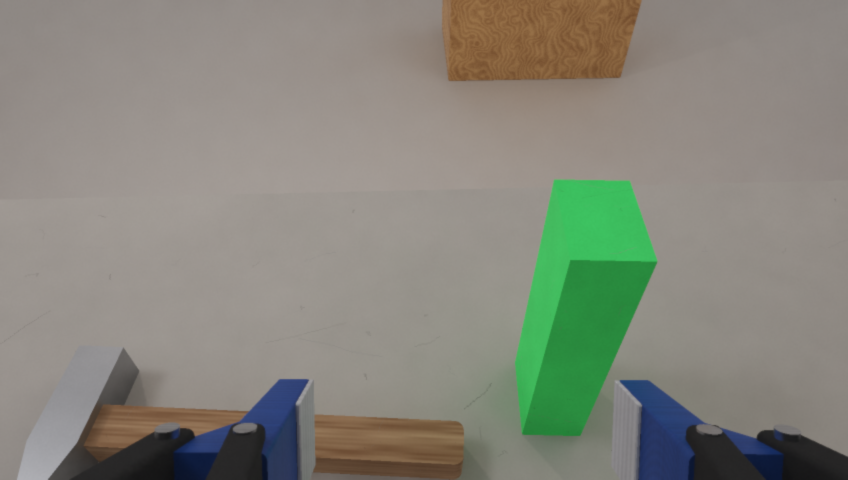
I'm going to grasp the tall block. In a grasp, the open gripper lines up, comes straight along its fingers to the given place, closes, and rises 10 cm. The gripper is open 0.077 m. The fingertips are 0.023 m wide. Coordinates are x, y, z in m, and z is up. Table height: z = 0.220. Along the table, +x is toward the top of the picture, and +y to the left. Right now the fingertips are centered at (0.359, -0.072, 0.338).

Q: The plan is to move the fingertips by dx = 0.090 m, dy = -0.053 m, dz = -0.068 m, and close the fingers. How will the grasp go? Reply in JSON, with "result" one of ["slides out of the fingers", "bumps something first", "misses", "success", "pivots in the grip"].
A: {"result": "success"}

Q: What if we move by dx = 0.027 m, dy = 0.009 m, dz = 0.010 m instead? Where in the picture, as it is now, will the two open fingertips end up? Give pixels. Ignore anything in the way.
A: (289, 313) and (565, 314)

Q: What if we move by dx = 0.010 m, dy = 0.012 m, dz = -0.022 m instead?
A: (288, 426) and (547, 426)
